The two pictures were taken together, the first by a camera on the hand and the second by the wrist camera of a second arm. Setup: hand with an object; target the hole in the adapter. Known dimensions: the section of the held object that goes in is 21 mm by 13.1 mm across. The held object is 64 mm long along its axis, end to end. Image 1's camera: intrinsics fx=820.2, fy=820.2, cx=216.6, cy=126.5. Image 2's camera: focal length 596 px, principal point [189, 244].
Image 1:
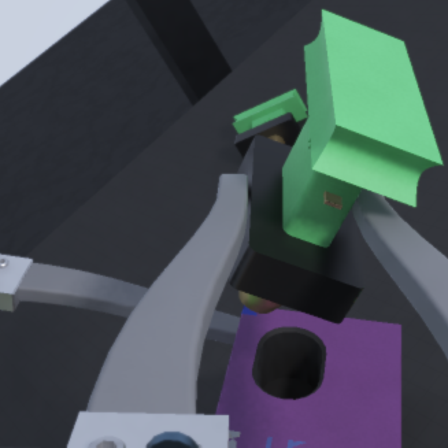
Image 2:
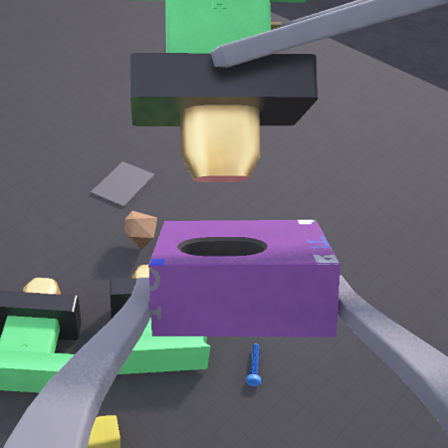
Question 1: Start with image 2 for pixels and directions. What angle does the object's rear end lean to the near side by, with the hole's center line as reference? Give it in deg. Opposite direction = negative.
-21.8

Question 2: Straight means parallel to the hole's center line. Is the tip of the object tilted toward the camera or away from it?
toward

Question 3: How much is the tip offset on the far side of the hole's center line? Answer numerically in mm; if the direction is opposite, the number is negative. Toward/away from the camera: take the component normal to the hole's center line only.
-8.8

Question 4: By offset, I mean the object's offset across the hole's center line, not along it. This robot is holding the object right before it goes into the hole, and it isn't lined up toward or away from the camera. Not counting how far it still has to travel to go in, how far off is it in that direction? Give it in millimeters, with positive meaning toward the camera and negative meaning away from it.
+8.8 mm

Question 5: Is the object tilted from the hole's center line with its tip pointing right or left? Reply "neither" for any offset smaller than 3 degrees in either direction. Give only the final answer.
neither

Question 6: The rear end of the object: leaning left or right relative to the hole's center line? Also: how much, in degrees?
1.1 degrees left

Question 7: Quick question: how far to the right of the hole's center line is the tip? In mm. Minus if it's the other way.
-0.1

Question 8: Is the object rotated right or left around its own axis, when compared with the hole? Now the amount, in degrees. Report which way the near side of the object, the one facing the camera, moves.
8.0 degrees right
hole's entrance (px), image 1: [289, 361]
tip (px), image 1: [256, 291]
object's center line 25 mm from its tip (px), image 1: [298, 215]
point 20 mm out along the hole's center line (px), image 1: [292, 299]
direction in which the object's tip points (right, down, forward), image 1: [-0.36, 0.80, 0.49]
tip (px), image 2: [221, 179]
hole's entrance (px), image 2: [222, 246]
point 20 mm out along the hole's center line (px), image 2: [221, 177]
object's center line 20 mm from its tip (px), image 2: [219, 104]
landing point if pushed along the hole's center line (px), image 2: [222, 255]
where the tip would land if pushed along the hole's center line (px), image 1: [255, 356]

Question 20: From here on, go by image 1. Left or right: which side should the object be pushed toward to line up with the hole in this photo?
right

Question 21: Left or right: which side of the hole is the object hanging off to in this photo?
left
